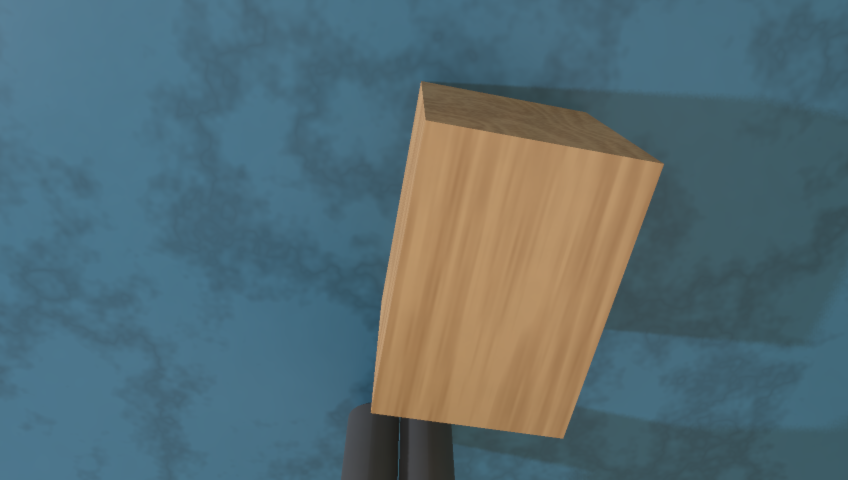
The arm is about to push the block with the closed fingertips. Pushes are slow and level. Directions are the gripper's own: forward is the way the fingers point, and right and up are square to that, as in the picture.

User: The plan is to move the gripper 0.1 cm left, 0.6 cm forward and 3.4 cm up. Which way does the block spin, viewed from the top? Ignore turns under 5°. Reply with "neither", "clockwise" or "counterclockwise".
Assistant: clockwise

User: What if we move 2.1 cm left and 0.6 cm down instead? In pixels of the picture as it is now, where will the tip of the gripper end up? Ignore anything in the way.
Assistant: (301, 437)

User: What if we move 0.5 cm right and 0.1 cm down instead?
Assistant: (421, 424)
